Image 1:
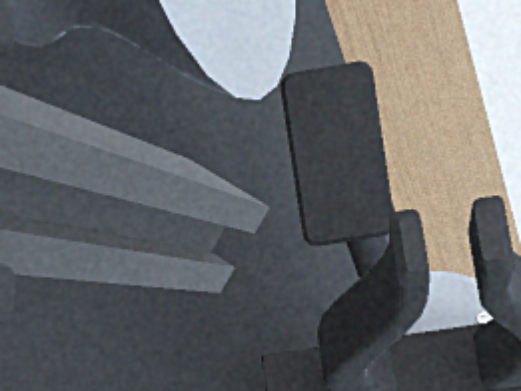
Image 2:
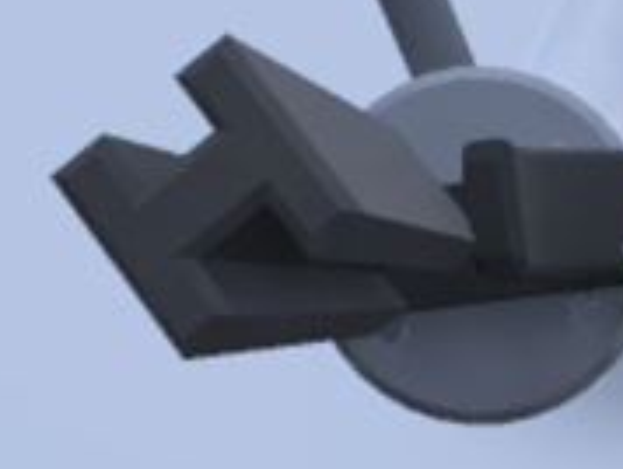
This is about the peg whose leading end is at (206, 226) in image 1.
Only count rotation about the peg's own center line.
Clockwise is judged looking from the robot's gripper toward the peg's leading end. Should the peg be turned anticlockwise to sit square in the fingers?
Yes
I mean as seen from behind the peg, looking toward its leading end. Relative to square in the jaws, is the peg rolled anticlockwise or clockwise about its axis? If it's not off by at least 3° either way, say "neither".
Clockwise
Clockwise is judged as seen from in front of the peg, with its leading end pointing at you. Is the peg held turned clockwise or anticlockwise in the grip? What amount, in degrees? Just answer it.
Anticlockwise, 31.4°
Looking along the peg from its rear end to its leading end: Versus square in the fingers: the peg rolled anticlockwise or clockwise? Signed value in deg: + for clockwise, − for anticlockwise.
+31.4
